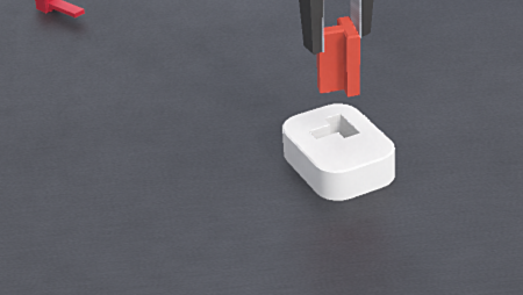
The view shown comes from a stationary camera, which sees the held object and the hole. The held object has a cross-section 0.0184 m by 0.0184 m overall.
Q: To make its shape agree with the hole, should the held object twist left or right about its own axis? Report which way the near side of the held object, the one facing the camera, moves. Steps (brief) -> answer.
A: Across its tip, its midline runs from (320, 91) to (353, 85)
Matched to the hole, that would run from (321, 93) to (351, 83)
So it's rolled about 13° left
Final answer: right
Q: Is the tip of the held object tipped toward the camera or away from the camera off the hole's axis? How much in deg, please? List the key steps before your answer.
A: If it were straight, the held object would be seen about 59° from end-on
It's seen about 54° from end-on
Its upper end leans 59 - 54 = 5° toward the camera, so its tip points away from the camera
Final answer: away, 5 deg
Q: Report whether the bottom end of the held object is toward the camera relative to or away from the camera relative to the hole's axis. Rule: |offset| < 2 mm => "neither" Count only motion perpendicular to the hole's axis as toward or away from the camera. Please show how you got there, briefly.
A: Tip at (336, 88), hole at (331, 128)
Gap along the axis ≈ 20.1 mm
Pushed straight in, it lands at (338, 122)
Its miss has a component of 5.6 px away from the camera
Scale that way ≈ 1.08 px/mm
Offset = 5.6 / 1.08 = 5.2 mm
Final answer: away
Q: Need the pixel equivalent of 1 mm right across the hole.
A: 2.0
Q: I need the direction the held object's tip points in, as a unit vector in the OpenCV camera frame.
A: [0.00, 0.85, 0.53]
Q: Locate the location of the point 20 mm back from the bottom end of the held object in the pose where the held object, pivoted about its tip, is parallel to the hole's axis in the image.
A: (335, 53)
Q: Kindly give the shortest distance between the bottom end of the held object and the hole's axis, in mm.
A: 6.3 mm
